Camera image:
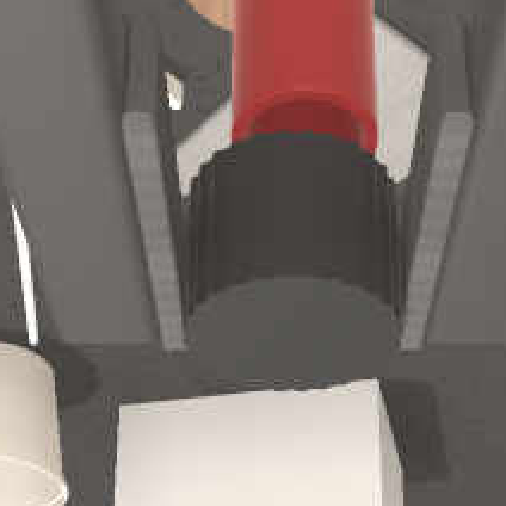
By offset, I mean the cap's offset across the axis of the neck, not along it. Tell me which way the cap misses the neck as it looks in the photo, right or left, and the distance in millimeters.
Left, 1.3 millimeters

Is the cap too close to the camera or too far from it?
Too close

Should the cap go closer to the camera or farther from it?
Farther

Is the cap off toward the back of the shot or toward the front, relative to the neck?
Toward the front
